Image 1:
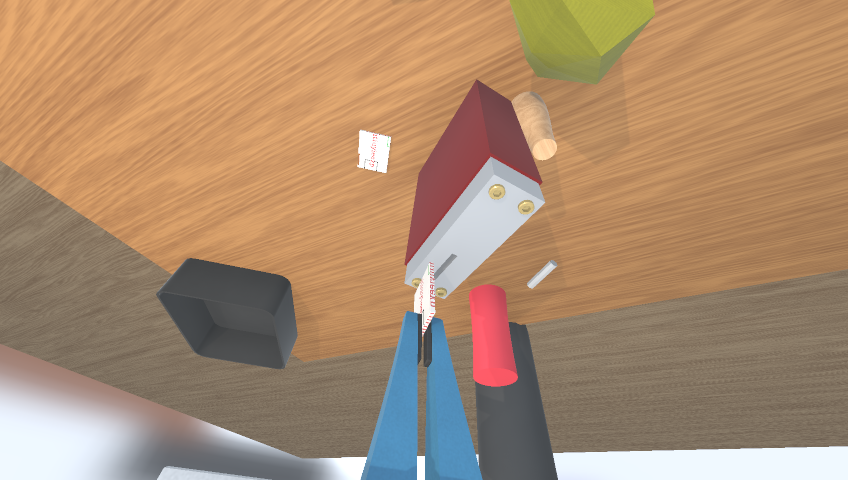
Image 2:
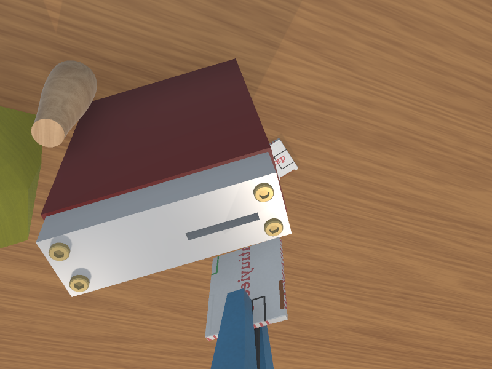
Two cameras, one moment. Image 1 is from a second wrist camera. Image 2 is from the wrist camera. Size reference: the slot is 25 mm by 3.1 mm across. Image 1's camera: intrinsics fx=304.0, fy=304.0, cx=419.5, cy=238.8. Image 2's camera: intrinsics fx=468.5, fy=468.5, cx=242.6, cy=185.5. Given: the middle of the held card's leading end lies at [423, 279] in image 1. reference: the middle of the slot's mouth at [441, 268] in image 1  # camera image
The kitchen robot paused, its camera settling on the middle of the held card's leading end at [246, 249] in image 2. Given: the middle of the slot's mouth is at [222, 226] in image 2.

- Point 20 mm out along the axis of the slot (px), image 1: [440, 300]
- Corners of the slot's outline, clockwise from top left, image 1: [452, 253], [457, 255], [432, 282], [427, 280]
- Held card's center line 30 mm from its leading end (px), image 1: [423, 327]
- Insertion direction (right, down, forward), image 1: [0.08, -0.68, 0.73]
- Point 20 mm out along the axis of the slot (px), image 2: [229, 266]
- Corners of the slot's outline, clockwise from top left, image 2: [185, 233], [257, 212], [259, 219], [188, 240]
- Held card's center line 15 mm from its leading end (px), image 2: [246, 282]
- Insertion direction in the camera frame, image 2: [-0.13, -0.52, 0.84]
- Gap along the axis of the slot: 6 mm
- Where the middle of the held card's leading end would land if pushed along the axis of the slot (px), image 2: [244, 237]
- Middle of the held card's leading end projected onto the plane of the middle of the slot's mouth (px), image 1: [424, 270]
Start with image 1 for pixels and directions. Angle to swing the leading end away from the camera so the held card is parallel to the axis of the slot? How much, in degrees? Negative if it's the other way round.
-8
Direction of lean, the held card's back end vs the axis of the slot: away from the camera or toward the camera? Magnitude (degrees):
Toward, 8 degrees
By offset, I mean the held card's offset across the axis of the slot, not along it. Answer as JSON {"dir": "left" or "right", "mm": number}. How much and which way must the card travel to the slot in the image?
{"dir": "right", "mm": 9}
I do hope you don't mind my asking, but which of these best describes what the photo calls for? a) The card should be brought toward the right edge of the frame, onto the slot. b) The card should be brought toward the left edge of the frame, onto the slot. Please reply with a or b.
a
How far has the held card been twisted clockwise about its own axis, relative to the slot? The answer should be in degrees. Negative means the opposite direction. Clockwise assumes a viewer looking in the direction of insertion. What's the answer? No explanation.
-10
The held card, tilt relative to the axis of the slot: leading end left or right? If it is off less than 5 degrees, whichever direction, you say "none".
none
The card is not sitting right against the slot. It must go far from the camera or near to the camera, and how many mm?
Near to the camera, by 2 mm.
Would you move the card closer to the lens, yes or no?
Yes
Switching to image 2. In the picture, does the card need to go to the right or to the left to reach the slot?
It needs to go to the left.
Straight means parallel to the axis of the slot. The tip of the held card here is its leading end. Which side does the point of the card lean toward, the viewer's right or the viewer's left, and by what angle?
The viewer's right, 9°
